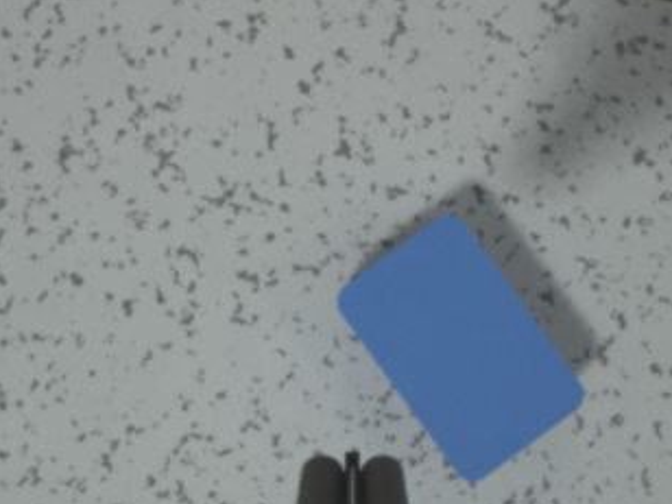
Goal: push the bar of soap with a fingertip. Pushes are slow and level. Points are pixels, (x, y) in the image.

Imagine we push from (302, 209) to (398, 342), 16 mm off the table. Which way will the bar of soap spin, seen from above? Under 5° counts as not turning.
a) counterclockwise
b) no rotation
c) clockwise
a
